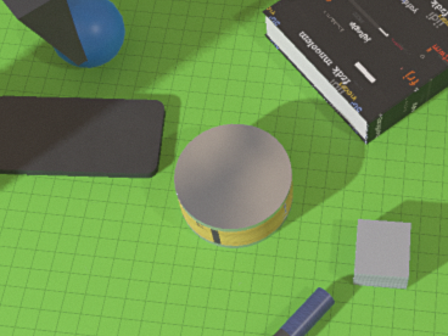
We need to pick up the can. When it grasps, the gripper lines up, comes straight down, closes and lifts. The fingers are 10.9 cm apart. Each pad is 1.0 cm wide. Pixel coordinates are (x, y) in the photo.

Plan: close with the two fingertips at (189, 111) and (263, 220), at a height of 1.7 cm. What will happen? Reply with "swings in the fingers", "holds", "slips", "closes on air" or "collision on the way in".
collision on the way in
